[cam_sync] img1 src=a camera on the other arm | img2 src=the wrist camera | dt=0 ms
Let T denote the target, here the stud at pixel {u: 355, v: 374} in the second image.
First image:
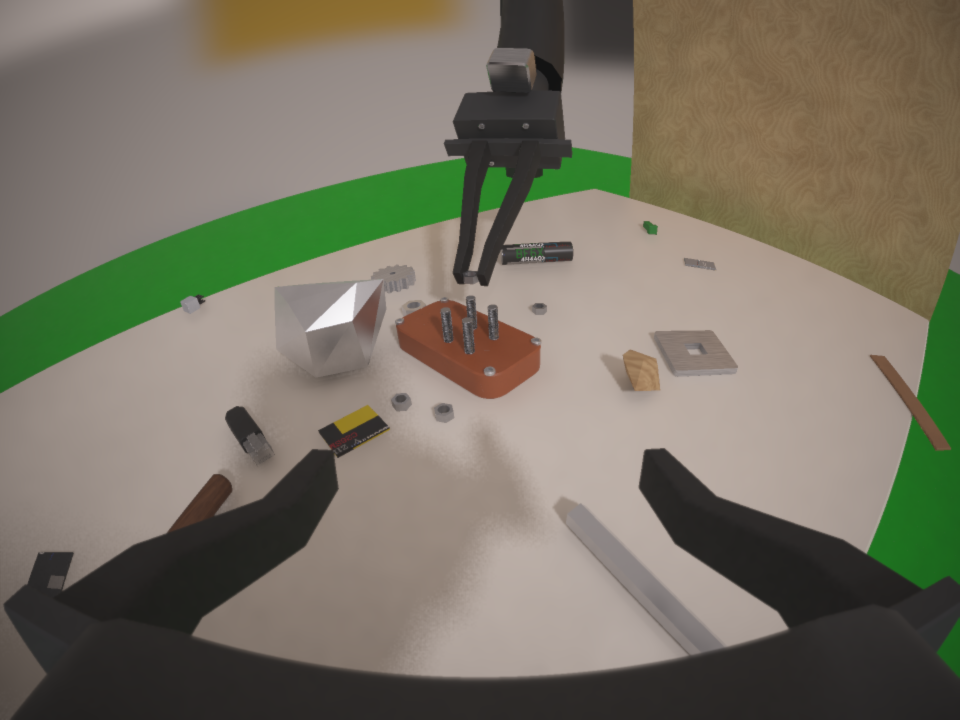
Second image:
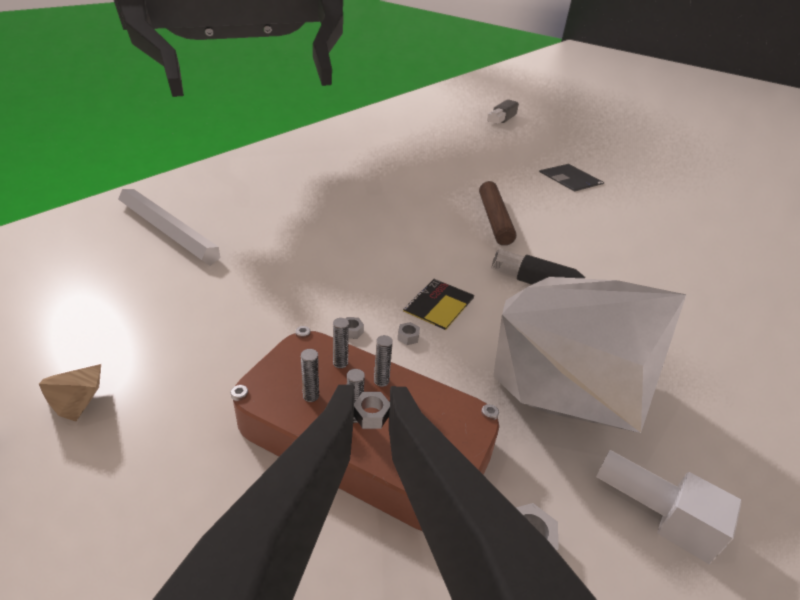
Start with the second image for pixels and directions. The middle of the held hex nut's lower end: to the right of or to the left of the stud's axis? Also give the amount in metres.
0.0055 m right

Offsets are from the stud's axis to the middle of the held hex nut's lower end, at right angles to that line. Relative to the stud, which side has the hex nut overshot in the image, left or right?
Right

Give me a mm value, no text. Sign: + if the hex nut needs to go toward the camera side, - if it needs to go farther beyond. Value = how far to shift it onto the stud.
-18.3

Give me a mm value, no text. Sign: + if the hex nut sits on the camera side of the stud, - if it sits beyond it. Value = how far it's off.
18.3
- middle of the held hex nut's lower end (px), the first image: [471, 281]
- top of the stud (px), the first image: [470, 297]
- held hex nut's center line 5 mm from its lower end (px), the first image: [470, 273]
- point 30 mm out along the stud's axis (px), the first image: [467, 250]
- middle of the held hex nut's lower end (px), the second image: [371, 415]
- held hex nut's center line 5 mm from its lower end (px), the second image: [372, 404]
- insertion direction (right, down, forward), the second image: [-0.07, 0.79, 0.61]
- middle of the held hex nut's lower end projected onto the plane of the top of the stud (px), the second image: [371, 420]
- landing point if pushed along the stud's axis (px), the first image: [471, 283]
